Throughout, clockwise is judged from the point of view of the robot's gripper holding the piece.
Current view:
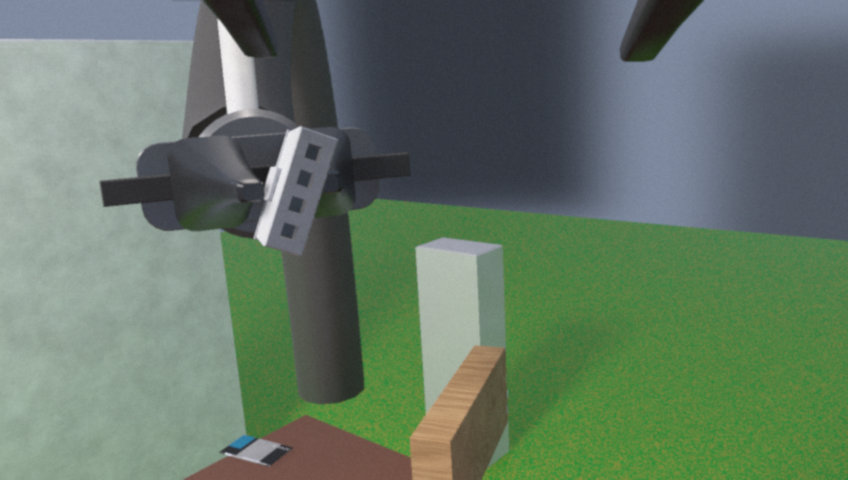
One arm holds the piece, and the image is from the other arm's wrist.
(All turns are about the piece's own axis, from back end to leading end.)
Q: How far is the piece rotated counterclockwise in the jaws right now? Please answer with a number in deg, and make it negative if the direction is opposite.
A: 24
